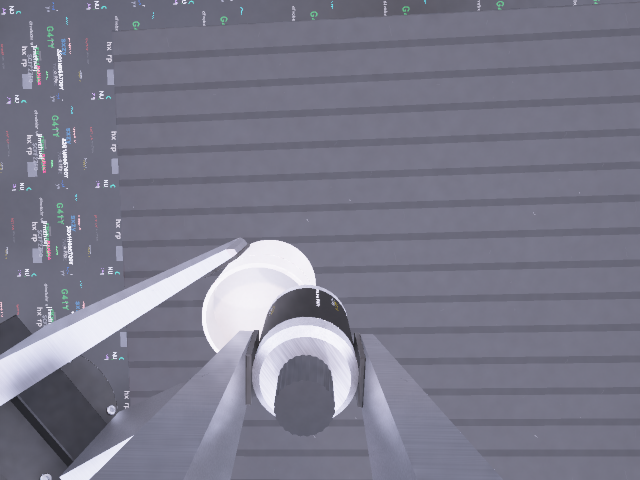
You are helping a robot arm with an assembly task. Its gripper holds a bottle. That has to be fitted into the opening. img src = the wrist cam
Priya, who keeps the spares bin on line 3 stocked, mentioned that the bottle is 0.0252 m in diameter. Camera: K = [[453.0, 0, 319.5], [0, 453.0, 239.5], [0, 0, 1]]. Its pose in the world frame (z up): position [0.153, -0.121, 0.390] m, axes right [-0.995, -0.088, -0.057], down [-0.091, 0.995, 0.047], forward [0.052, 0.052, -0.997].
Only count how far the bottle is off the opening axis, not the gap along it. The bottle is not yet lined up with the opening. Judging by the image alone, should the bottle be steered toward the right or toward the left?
Toward the left
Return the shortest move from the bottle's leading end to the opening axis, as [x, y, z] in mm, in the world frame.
[14.8, 0.4, 1.2]
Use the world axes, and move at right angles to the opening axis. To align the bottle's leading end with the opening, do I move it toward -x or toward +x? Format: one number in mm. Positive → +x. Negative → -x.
14.8
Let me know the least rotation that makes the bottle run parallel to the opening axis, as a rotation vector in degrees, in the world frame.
[0, 0, 0]
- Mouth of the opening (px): [259, 319]
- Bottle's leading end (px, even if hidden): [306, 321]
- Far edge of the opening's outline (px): [251, 367]
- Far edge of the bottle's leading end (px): [301, 353]
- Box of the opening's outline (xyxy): [205, 267, 312, 368]
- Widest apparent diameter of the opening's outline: 107 px
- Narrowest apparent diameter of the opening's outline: 100 px
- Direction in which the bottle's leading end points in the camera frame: [-0.02, -0.18, 0.98]
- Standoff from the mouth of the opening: 0.2 mm
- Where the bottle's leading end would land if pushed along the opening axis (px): [306, 321]
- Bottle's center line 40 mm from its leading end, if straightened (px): [304, 385]
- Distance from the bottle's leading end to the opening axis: 14.9 mm
